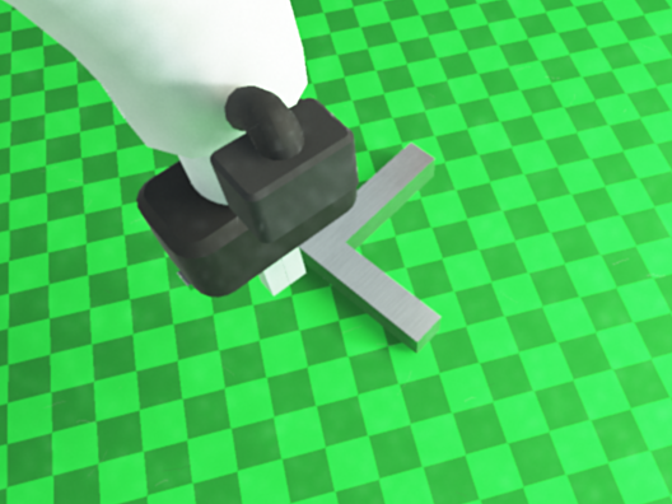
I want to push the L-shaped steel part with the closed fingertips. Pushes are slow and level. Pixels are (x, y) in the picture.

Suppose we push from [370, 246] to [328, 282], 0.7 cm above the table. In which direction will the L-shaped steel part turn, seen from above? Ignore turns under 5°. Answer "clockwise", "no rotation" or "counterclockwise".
no rotation
